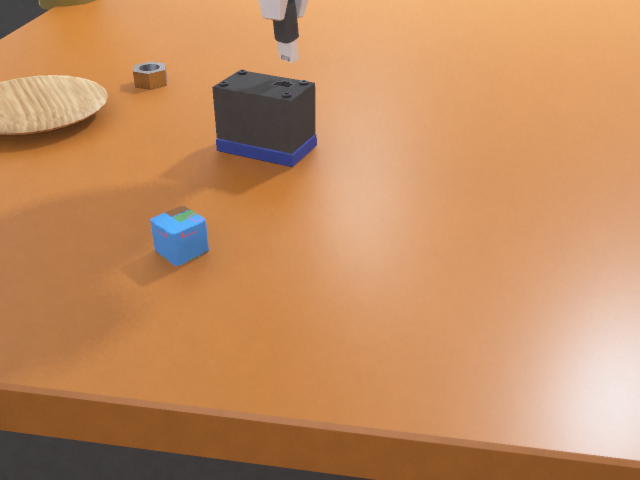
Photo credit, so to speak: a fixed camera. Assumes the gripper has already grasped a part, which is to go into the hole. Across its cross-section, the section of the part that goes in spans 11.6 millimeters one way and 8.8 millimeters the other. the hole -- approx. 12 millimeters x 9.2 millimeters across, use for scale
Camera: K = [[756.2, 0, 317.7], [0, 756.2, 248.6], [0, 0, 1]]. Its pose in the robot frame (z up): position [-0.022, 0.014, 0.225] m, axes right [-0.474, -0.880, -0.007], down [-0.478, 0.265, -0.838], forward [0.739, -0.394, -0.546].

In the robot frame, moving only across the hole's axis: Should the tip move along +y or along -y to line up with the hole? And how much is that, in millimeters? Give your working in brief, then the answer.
Move right ≈ -4.5 mm, along [-0.43, -0.90, 0.00]
Move to the far side ≈ -13.6 mm, along [0.90, -0.43, 0.00]
y: -4.5 × -0.9 + -13.6 × -0.43 = 9.9 mm
Final answer: +y, 9.9 mm

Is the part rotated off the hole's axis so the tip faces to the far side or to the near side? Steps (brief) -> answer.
Tip at (289, 59)
20 mm back along its center line: (286, 30)
If it were straight, that would be at (288, 28)
The difference has a component of 1.6 px to the near side
At about 0.47 px/mm, that's 1.6 / 0.47 = 3.4 mm
Its tail end leans asin(3.4 / 20) = 10° that way, so its tip points to the far side
Final answer: Far side

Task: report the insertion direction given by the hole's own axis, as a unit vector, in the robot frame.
[0.00, 0.00, -1.00]

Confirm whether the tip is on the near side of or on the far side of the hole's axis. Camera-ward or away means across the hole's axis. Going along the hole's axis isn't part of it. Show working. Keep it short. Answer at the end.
Tip at (289, 59), hole at (283, 84)
Gap along the axis ≈ 12.2 mm
Pushed straight in, it lands at (289, 76)
Its miss has a component of 7.4 px to the far side
Scale that way ≈ 0.55 px/mm
Offset = 7.4 / 0.55 = 13.5 mm
Final answer: Far side

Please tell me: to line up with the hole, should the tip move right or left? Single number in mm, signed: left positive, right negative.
+4.5

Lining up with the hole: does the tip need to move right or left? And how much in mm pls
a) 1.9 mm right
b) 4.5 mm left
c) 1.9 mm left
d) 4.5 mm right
b

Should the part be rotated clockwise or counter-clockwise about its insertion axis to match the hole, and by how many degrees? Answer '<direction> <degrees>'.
counter-clockwise 13

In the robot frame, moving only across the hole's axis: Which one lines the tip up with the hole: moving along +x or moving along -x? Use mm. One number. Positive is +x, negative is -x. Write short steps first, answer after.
Move right ≈ -4.5 mm, along [-0.43, -0.90, 0.00]
Move to the far side ≈ -13.6 mm, along [0.90, -0.43, 0.00]
x: -4.5 × -0.43 + -13.6 × 0.9 = -10.3 mm
Final answer: -10.3
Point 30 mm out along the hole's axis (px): (281, 38)
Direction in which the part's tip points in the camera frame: [0.07, 0.73, 0.68]
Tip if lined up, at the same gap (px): (282, 66)
